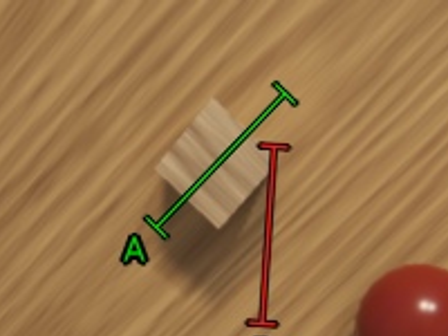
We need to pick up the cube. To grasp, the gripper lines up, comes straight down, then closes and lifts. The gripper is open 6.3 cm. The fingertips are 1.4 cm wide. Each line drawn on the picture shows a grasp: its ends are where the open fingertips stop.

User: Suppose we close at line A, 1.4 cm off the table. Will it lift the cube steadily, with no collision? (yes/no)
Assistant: yes
